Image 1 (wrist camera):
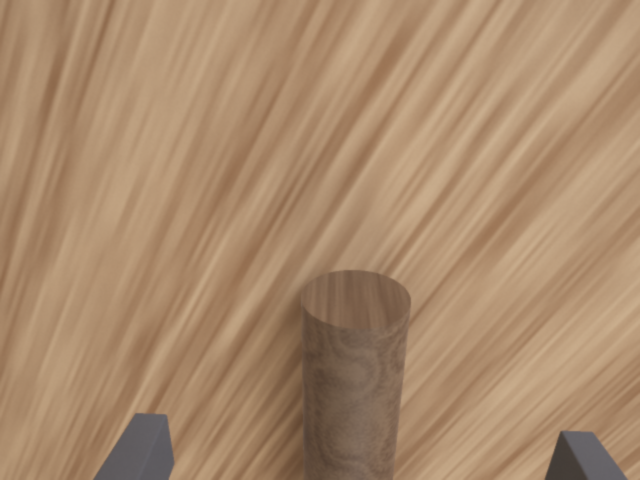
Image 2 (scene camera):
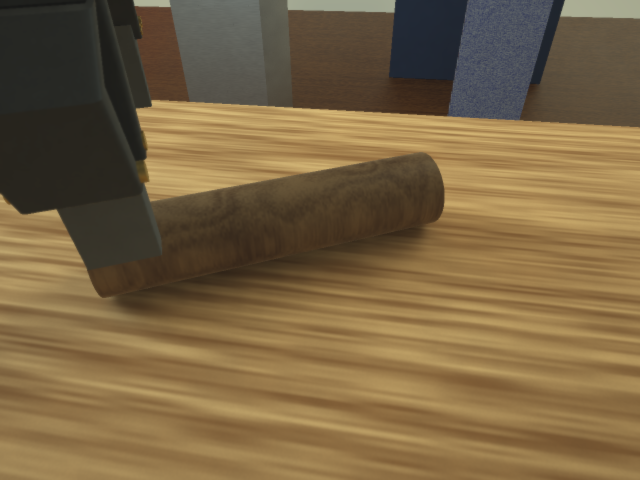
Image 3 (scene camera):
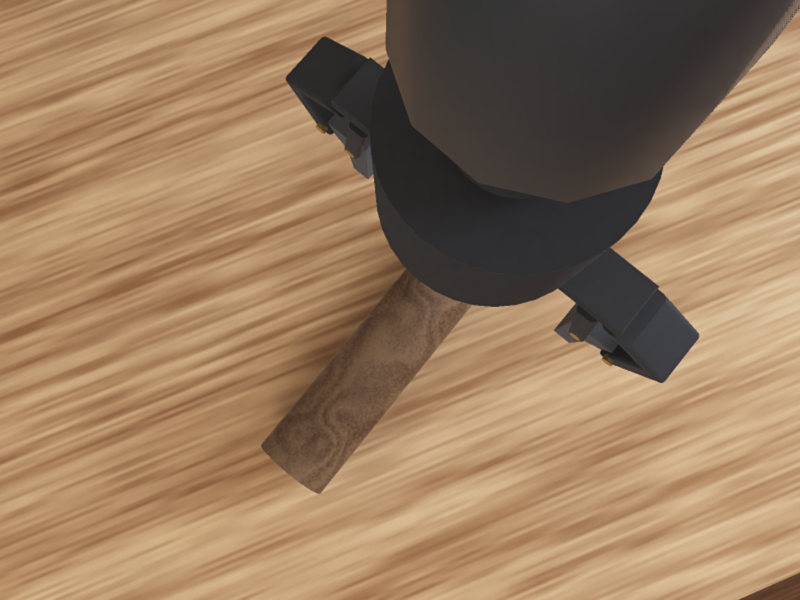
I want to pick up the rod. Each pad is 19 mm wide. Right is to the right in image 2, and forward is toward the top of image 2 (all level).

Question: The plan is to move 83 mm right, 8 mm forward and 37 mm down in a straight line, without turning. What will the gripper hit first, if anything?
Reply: Nothing
